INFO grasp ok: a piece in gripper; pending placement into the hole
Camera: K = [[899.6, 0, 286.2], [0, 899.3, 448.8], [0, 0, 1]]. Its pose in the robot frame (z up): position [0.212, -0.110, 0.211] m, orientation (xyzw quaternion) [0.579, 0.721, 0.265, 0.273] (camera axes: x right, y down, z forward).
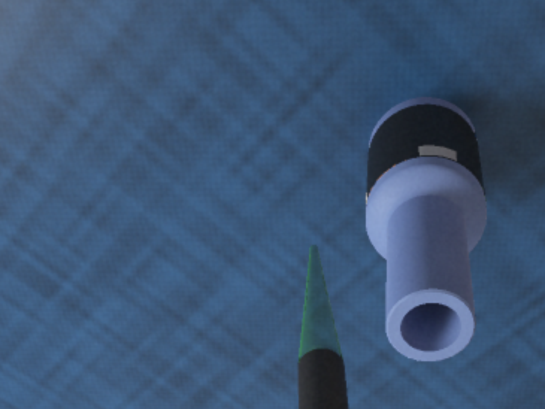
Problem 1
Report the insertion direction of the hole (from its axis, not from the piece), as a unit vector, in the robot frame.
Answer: [0.00, 0.00, -1.00]

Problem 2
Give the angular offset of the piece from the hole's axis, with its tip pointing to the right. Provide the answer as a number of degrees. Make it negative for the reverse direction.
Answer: -5

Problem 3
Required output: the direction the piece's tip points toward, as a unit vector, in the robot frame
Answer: [0.09, -0.08, -0.99]

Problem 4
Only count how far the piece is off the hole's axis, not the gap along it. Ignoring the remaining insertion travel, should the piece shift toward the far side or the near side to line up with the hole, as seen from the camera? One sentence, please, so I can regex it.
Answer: It should shift toward the far side.

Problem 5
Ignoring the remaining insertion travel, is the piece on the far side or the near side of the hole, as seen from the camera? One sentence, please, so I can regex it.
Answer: It is on the near side.

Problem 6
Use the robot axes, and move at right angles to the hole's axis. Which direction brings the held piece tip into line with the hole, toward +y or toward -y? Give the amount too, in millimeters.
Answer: 25.4 mm +y

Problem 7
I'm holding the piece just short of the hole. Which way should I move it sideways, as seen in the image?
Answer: Right.

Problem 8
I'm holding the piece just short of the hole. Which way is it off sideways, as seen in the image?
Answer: Left.

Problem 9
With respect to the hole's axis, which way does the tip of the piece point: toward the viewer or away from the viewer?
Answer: away

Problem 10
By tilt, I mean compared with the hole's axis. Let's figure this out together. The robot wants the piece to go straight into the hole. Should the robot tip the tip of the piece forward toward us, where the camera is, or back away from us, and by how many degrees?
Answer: Forward toward us, 4 degrees.

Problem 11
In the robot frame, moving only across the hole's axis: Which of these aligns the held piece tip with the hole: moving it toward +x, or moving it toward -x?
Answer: +x

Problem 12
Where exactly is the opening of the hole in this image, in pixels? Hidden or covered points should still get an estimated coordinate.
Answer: [430, 327]

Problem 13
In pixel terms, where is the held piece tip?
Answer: [313, 248]

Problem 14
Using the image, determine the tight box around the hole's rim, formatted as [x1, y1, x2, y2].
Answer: [400, 302, 461, 351]

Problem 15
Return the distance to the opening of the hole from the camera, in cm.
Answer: 17.3 cm

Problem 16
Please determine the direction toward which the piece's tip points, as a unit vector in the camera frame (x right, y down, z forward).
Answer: [-0.01, -0.65, 0.76]

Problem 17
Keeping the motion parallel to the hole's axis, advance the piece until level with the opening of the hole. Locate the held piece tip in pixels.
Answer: [316, 224]

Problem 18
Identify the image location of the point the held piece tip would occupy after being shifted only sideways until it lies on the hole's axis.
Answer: [431, 353]
